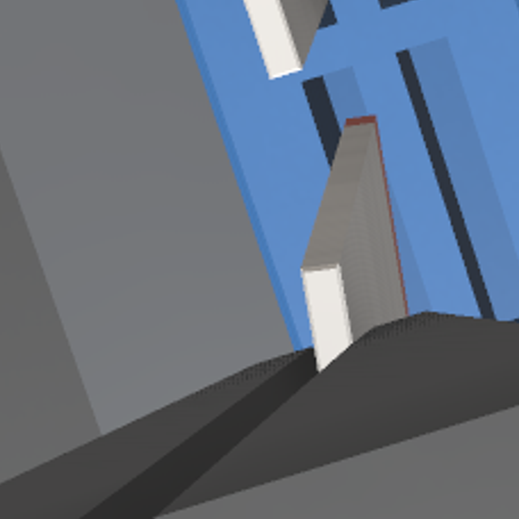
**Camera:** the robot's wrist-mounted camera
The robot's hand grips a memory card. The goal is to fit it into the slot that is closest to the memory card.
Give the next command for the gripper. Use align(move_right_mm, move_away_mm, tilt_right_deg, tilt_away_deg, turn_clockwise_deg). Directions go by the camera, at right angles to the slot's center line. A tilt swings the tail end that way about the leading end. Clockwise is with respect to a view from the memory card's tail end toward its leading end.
align(-0.8, -1.8, 1, -2, -9)

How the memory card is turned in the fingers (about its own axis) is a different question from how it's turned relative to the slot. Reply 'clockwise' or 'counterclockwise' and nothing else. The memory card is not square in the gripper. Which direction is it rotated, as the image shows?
clockwise

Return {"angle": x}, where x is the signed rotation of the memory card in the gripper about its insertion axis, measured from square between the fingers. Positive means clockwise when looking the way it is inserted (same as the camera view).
{"angle": 9}
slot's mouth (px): [381, 240]
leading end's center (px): [388, 278]
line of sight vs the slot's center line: 17°
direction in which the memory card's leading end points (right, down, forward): [0.05, -0.16, 0.99]
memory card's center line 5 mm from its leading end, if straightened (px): [386, 301]
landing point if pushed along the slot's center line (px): [389, 265]
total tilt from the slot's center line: 2°
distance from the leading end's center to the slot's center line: 2 mm
